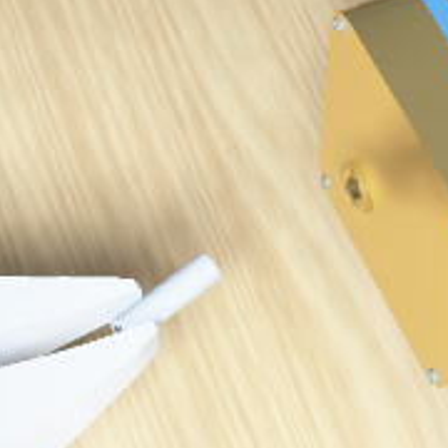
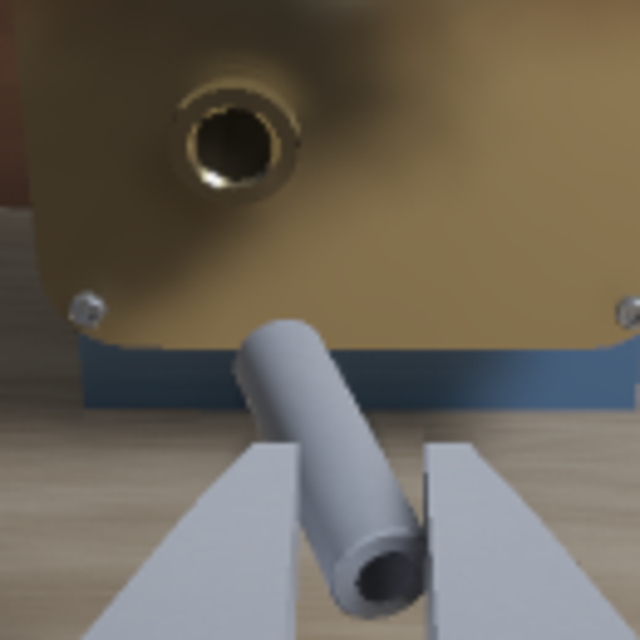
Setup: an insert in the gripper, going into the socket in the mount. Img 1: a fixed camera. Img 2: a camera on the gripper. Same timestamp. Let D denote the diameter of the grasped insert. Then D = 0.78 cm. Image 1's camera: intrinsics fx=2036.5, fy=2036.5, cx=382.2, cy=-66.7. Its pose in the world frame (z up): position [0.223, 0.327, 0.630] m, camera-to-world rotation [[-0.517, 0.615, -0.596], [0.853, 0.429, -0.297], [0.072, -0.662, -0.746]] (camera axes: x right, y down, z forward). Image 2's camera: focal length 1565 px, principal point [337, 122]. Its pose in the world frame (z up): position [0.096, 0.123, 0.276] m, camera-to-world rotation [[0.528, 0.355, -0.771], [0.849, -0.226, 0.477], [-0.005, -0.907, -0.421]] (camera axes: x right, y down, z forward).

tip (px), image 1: [209, 266]
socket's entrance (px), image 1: [352, 189]
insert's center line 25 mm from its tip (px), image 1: [129, 327]
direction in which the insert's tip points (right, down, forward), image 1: [0.72, -0.49, 0.49]
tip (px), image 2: [279, 359]
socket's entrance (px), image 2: [233, 147]
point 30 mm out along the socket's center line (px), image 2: [208, 290]
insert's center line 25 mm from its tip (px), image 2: [372, 550]
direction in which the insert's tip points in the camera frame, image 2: [-0.30, -0.41, 0.86]
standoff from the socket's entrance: 42.2 mm
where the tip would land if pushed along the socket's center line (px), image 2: [298, 143]
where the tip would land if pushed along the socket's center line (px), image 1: [364, 209]

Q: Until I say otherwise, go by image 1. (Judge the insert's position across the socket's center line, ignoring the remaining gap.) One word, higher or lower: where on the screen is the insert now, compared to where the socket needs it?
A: lower

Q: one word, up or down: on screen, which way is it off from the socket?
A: down

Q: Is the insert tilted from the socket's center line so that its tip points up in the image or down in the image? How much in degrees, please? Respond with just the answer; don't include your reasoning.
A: up, 15.9°

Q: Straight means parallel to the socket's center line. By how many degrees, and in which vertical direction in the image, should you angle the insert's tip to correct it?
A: 15.9° down

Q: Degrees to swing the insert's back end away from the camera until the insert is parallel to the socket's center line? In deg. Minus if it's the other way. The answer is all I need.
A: 8.8

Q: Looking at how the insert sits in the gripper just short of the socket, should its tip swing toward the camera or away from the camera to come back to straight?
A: Its tip should swing 8.8° toward the camera.

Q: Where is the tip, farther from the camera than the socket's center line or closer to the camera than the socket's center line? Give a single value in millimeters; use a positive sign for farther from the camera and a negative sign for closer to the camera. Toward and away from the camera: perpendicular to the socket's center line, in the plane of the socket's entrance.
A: -4.0

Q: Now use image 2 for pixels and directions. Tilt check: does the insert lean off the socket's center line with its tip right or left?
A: left

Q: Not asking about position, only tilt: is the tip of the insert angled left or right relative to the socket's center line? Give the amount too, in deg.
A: left, 18.0°
